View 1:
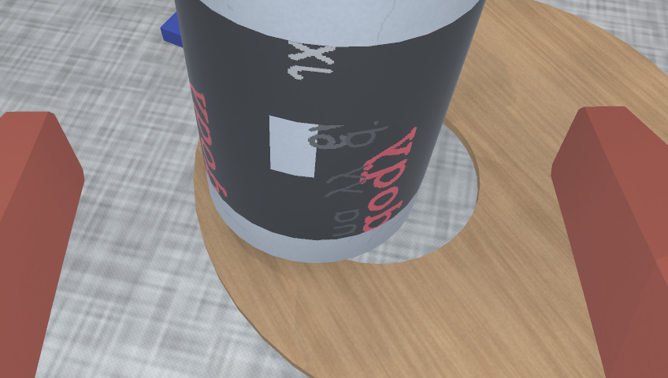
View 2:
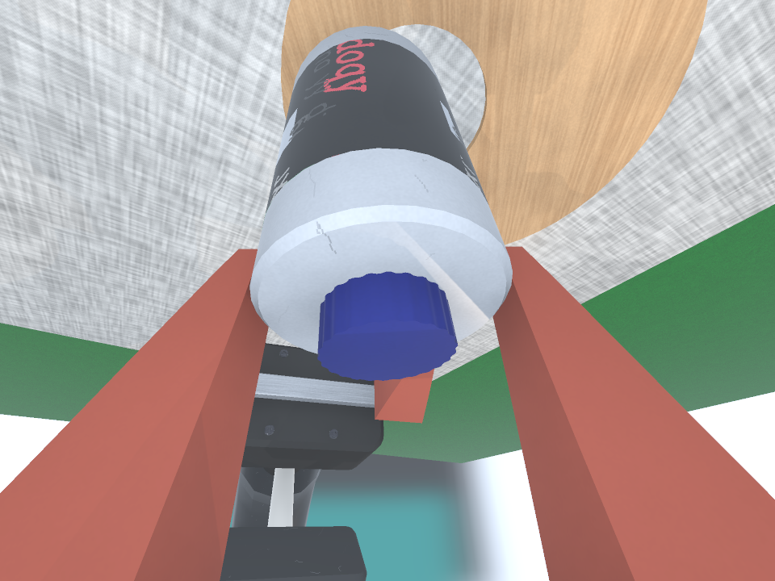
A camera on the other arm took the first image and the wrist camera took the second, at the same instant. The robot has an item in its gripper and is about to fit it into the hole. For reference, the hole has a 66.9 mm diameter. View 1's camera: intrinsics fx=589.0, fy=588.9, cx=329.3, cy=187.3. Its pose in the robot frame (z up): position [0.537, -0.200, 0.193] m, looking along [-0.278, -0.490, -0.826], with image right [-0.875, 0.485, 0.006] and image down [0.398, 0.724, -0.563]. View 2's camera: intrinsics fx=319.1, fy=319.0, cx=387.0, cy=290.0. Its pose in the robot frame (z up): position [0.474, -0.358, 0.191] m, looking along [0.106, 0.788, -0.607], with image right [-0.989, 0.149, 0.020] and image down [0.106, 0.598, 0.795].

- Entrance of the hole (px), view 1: (374, 169)
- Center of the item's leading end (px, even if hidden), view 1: (313, 172)
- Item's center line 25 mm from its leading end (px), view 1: (318, 119)
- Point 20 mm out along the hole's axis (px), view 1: (379, 129)
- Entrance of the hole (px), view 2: (411, 117)
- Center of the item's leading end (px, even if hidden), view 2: (368, 116)
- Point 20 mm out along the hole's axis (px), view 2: (414, 139)
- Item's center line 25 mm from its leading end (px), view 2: (370, 147)
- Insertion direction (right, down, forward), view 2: [-0.02, -0.79, 0.61]
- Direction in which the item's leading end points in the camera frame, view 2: [-0.08, -0.81, 0.58]
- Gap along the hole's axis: 4.6 mm
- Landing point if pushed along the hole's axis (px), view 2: (368, 111)
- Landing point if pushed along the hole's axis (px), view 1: (314, 180)
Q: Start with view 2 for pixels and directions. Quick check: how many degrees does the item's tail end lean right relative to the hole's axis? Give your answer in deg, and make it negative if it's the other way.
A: 3
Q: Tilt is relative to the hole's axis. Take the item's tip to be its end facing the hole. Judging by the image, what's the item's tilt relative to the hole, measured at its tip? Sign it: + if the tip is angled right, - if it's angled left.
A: -3°
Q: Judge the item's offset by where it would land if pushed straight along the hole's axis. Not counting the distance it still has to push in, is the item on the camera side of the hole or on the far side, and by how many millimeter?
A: On the camera side, 3.9 mm.
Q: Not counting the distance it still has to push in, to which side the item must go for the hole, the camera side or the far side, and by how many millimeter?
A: To the far side, 3.9 mm.
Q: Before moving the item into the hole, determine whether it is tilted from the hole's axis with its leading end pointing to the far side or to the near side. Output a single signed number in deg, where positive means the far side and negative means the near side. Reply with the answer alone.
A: -2
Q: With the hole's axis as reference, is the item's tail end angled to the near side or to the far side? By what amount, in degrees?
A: 2 degrees to the far side
